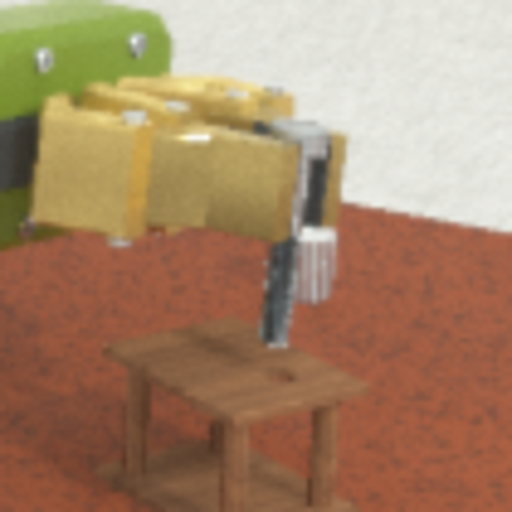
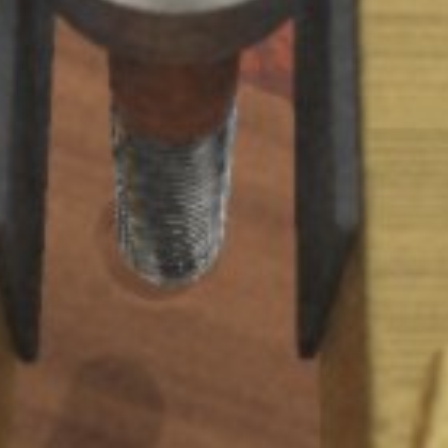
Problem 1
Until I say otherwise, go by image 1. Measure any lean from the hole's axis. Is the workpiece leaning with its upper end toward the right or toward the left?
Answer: Its upper end is leaning toward the right.

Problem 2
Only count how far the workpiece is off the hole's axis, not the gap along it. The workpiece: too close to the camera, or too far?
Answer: Too far

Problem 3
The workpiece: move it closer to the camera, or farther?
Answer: Closer

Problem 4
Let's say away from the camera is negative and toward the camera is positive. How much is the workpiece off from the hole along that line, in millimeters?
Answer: -0.7 mm

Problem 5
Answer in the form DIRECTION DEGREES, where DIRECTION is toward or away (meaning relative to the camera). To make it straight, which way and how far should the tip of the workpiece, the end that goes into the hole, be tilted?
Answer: away 6.4

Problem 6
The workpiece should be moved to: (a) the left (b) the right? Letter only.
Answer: b

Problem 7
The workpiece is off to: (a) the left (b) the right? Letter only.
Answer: a
